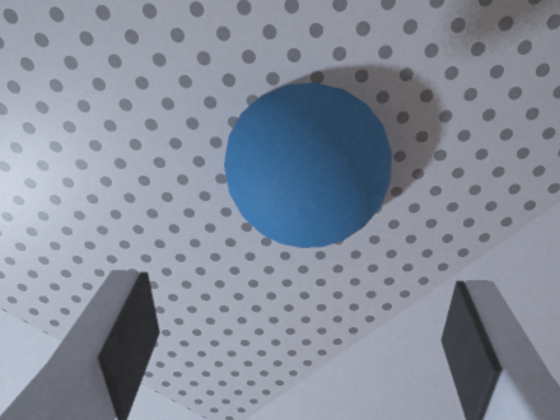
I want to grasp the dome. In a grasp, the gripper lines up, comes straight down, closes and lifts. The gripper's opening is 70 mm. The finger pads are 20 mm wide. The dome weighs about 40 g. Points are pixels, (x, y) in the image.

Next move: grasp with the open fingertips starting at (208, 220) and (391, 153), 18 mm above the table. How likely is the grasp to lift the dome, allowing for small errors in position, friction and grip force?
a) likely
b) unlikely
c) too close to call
c
